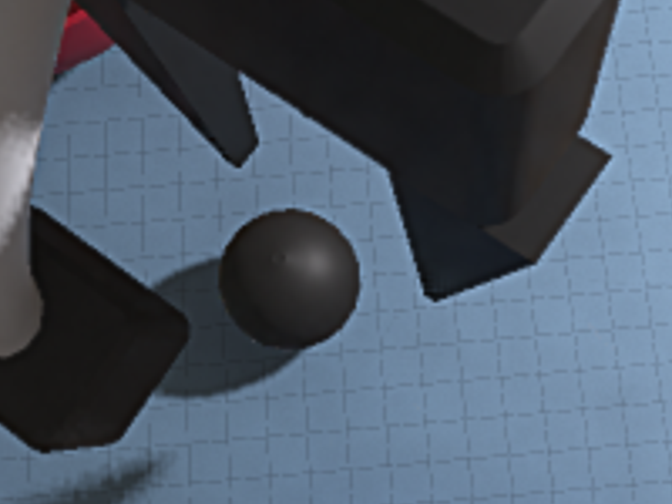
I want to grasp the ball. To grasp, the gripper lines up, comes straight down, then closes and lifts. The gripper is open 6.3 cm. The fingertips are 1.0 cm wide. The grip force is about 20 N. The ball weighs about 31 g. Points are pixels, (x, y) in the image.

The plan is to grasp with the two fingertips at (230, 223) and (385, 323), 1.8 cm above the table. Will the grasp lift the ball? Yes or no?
Yes
